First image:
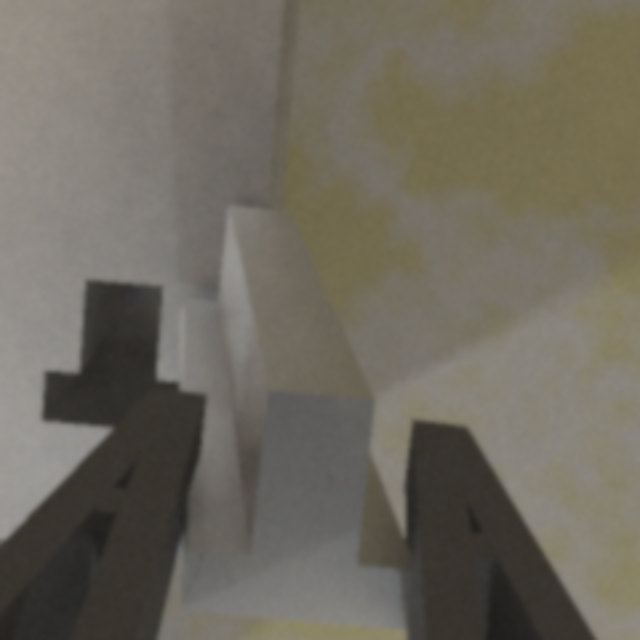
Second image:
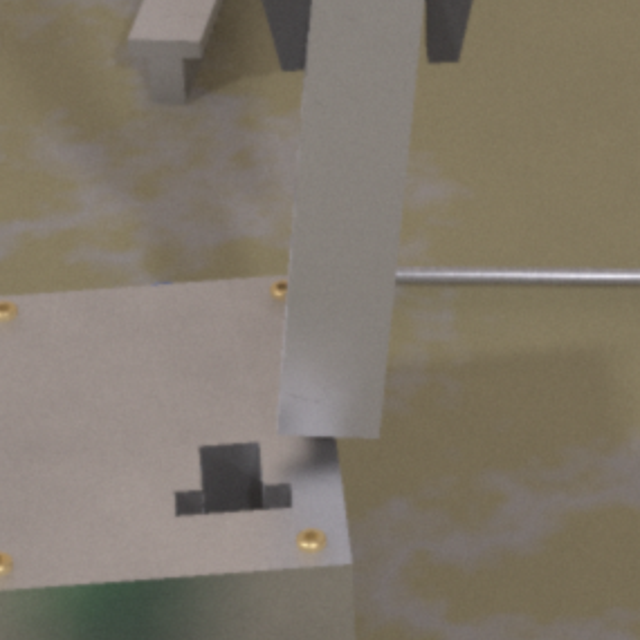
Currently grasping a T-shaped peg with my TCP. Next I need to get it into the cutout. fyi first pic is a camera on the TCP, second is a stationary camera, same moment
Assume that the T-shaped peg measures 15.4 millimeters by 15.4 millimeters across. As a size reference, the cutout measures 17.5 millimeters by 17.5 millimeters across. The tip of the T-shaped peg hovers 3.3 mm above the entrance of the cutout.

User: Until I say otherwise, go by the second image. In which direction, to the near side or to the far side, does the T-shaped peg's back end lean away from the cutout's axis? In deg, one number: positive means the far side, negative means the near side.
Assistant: 0

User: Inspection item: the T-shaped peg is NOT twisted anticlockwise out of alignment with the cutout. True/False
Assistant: True

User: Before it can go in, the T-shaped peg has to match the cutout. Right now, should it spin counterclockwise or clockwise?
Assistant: counterclockwise

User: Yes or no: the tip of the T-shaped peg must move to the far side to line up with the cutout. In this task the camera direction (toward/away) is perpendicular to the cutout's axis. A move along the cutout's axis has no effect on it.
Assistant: No

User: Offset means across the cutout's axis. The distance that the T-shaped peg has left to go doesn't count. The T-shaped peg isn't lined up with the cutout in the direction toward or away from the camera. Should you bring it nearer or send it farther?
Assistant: Nearer
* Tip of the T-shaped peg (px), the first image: (252, 274)
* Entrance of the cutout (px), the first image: (119, 355)
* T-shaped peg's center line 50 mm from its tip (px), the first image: (279, 385)
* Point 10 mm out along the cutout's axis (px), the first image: (106, 375)
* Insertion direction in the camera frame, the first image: [0.06, -0.05, 1.00]
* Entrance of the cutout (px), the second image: (231, 477)
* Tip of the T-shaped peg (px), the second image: (326, 407)
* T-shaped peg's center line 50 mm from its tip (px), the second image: (352, 123)
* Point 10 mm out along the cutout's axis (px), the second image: (227, 423)
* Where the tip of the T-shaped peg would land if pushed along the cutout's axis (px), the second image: (327, 425)
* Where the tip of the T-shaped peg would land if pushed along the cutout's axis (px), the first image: (254, 269)

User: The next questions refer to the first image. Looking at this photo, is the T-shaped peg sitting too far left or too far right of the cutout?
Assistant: It's sitting too far right.
